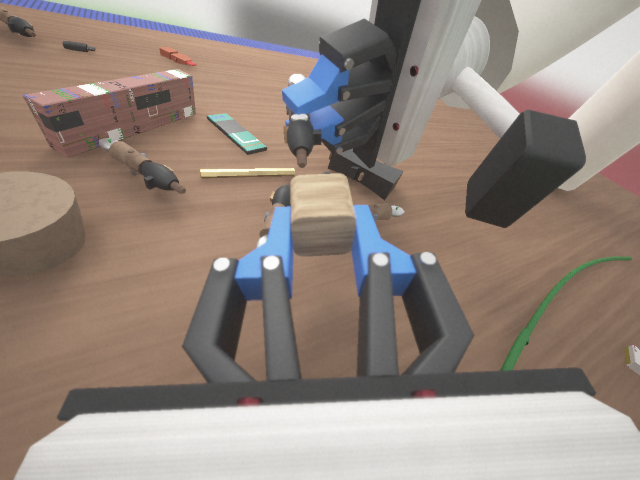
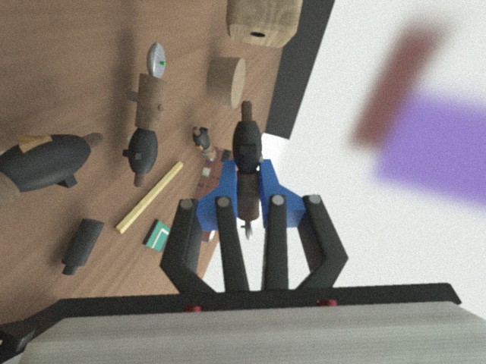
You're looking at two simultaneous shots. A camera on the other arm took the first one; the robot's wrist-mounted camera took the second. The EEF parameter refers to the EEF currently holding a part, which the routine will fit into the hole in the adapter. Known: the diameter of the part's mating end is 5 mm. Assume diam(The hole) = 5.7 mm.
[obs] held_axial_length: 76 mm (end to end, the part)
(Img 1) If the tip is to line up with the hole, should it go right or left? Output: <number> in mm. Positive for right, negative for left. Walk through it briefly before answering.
Tip at (302, 165), hole at (326, 195)
Gap along the axis ≈ 22.2 mm
Pushed straight in, it lands at (303, 197)
Its miss has a component of 22.6 px left
Scale that way ≈ 2.3 px/mm
Offset = 22.6 / 2.3 = 9.8 mm
Final answer: 9.8
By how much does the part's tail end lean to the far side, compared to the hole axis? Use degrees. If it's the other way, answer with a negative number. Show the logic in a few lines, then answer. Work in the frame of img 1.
Tip at (302, 165)
50 mm back along its center line: (298, 101)
If it were straight, that would be at (299, 114)
The difference has a component of 13.3 px to the near side
At about 1.72 px/mm, that's 13.3 / 1.72 = 7.7 mm
Its tail end leans asin(7.7 / 50) = 9° that way, so its tip points to the far side
Final answer: -9
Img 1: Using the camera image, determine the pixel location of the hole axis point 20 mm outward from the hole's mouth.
(322, 166)
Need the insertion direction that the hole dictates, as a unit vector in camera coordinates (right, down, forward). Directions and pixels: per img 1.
[0.08, 0.79, -0.61]
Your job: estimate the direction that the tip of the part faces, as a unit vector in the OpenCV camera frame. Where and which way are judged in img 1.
[0.07, 0.88, -0.47]
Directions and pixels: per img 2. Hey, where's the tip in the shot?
(246, 100)
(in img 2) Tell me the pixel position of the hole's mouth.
(257, 34)
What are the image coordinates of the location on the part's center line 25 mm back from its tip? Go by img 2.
(247, 155)
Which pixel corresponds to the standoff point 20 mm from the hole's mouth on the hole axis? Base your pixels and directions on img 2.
(249, 95)
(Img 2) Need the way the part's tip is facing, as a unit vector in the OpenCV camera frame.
[-0.02, -0.92, -0.40]
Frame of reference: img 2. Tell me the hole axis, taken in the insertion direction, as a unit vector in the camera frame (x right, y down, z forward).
[0.13, -0.91, -0.39]
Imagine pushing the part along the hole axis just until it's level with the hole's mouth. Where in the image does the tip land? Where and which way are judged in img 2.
(254, 41)
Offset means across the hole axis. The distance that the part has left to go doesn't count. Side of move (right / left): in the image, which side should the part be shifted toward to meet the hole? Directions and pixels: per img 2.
Right
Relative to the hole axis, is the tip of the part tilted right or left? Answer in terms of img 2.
left
